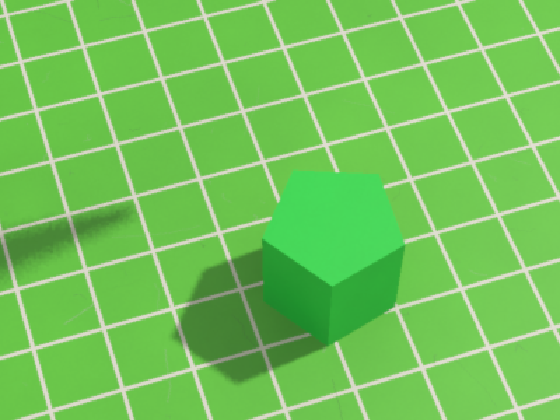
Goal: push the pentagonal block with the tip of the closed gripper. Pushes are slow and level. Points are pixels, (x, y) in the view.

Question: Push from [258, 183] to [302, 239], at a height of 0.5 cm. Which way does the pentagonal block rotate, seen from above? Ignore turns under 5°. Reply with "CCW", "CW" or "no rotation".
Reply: no rotation
